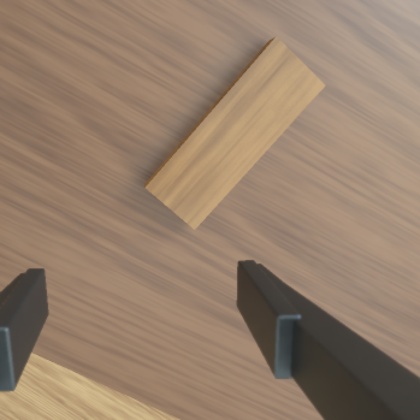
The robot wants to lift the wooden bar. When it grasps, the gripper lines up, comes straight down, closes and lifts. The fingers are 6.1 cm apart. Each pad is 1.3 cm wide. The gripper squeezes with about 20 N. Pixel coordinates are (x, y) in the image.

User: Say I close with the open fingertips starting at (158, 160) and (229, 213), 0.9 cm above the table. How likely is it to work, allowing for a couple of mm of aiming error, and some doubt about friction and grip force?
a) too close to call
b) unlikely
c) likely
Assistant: c
